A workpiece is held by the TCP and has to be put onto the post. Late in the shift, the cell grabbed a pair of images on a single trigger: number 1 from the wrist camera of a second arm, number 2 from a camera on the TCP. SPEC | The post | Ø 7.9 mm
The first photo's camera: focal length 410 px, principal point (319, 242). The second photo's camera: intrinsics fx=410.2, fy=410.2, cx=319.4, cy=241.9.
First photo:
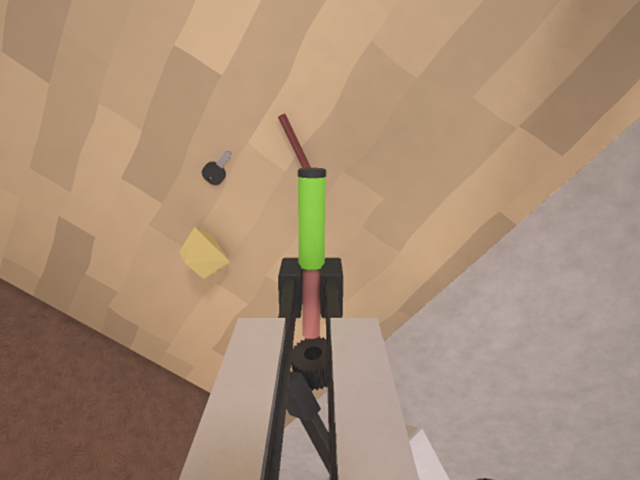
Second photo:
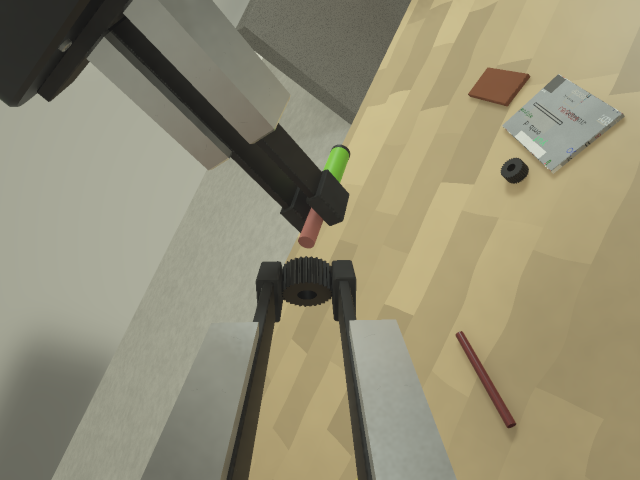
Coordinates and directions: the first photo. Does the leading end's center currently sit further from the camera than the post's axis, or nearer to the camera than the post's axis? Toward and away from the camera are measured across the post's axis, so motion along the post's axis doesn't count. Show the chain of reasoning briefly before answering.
The first photo: leading end at (312, 353), post at (311, 334)
The second photo: leading end at (306, 269), post at (306, 242)
Let g be the gap along the axis, d the offset away from the first photo's camera, and s the offset to the right in the first photo
s ≈ 0.8 mm
In the first photo it looks 8.6 mm out along the axis: 0.88 g - 0.48 d = 8.6
In the second photo it looks 11.3 mm out along the axis: 0.76 g + 0.39 d - 0.51 s = 11.3
Solving: g = 12.7 mm, d = 5.3 mm
Answer: Further

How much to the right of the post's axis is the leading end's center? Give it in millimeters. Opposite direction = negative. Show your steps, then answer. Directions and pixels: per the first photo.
Leading end at (312, 353), post at (311, 334)
Gap along the axis ≈ 12.7 mm
Pushed straight on, it lands at (313, 328)
Its miss has a component of 1.8 px to the right
Scale that way ≈ 2.21 px/mm
Offset = 1.8 / 2.21 = 0.8 mm
Answer: +0.8

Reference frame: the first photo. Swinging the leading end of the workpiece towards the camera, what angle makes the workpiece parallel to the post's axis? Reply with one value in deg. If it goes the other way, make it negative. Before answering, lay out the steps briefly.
Leading end at (312, 353)
10 mm back along its center line: (315, 367)
If it were straight, that would be at (312, 371)
The difference has a component of 3.1 px further from the camera
At about 1.21 px/mm, that's 3.1 / 1.21 = 2.6 mm
Its rear end leans asin(2.6 / 10) = 15° that way, so its leading end points nearer to the camera
Answer: -15

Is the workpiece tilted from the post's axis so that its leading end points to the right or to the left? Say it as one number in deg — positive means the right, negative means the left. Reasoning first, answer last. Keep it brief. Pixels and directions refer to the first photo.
Leading end at (312, 353)
10 mm back along its center line: (315, 367)
If it were straight, that would be at (312, 371)
The difference has a component of 2.9 px to the right
At about 2.1 px/mm, that's 2.9 / 2.1 = 1.4 mm
Its rear end leans asin(1.4 / 10) = 8° that way, so its leading end points to the left
Answer: -8
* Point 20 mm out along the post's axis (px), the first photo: (311, 373)
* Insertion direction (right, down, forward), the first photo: [0.01, -0.96, -0.28]
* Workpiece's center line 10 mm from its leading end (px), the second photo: (307, 289)
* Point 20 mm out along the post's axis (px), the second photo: (293, 275)
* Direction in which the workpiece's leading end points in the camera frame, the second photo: [-0.02, -0.81, 0.58]
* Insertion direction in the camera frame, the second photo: [0.25, -0.71, 0.65]
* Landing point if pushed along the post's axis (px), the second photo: (314, 249)

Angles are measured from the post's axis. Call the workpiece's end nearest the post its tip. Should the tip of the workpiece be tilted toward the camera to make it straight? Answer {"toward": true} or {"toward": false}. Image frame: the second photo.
{"toward": false}

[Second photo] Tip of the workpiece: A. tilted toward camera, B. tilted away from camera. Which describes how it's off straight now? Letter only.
A

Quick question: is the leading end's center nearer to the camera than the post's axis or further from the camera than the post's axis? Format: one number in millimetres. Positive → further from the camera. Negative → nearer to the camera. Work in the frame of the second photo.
+2.6

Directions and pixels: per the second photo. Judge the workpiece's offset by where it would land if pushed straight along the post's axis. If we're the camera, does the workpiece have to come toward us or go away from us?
toward us
